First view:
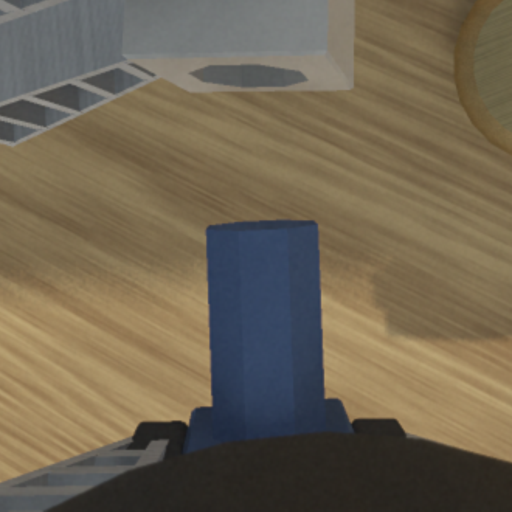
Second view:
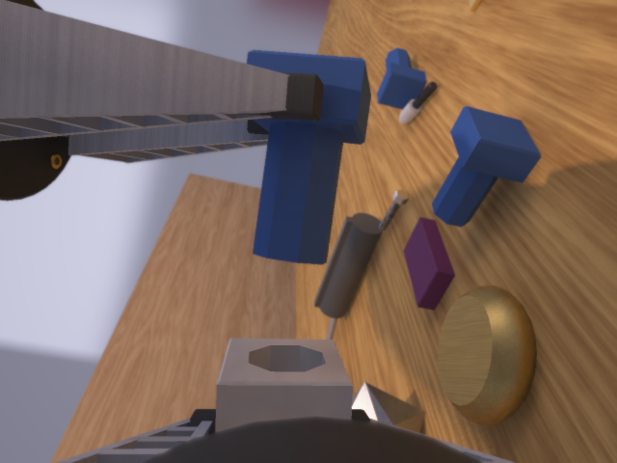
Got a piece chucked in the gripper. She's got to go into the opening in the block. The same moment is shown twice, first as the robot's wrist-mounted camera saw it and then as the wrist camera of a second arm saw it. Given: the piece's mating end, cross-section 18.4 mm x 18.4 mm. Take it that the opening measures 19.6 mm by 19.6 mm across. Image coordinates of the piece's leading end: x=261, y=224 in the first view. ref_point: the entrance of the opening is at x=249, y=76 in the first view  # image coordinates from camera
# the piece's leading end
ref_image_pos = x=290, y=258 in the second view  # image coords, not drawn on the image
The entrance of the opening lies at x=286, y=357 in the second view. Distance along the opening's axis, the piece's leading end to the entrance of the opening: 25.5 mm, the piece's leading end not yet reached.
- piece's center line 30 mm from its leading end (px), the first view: x=268, y=404
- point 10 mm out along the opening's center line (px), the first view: x=247, y=133
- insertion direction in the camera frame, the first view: [0.02, -0.99, 0.13]
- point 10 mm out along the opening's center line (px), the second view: x=288, y=319
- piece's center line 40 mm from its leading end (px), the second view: x=311, y=106
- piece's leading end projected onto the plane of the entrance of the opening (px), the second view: x=286, y=353
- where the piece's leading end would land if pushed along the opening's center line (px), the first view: x=266, y=76
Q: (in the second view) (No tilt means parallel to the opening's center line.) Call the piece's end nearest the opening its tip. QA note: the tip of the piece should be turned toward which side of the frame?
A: Right
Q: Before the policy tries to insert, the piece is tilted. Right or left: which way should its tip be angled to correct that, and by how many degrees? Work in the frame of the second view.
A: Right, 6 degrees
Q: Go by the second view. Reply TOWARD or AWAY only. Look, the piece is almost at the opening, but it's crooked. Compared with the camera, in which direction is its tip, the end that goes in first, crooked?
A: TOWARD
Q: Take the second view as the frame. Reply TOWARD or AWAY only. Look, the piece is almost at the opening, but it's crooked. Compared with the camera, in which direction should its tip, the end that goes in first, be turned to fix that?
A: AWAY
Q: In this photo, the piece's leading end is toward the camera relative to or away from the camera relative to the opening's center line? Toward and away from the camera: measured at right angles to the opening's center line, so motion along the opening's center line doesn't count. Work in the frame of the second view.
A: away
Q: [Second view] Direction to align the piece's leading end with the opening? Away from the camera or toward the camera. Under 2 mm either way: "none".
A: toward
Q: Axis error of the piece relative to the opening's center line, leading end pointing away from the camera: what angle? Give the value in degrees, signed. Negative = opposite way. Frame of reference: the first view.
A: -5
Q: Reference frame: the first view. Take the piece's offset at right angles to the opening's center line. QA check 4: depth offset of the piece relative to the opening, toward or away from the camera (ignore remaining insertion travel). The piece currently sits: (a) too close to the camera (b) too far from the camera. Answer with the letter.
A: a
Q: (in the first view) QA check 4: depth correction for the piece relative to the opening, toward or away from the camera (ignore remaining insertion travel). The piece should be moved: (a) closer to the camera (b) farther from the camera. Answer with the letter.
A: b
